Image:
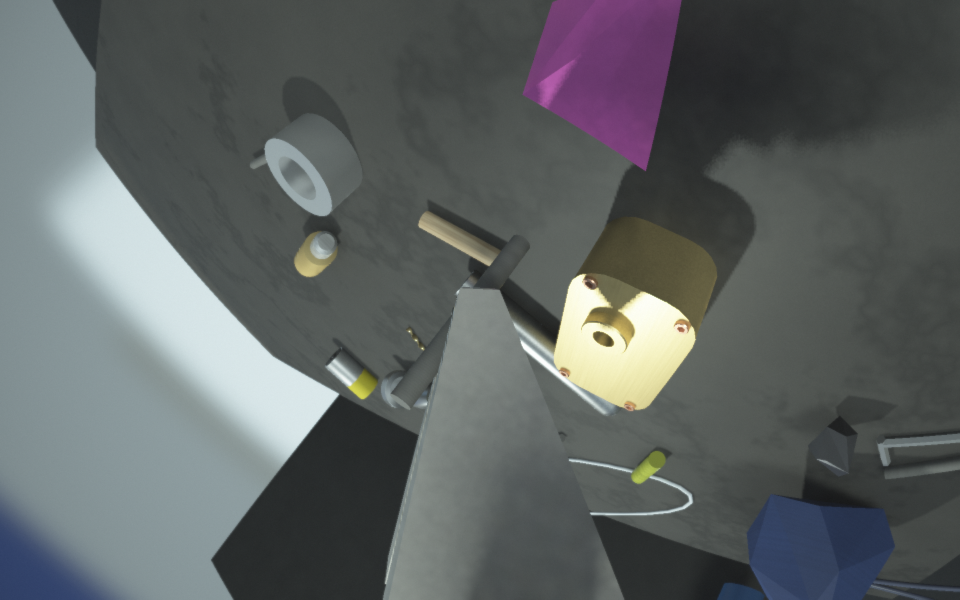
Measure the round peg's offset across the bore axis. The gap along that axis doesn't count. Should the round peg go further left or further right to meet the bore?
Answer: right
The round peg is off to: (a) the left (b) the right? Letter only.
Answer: a
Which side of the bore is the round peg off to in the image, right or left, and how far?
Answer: Left, 32.1 mm
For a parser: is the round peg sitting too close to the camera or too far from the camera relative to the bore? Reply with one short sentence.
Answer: It is too close to the camera.
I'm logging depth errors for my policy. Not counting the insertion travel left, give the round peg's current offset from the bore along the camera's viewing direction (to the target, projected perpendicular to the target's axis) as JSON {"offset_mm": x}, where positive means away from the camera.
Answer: {"offset_mm": -19.6}
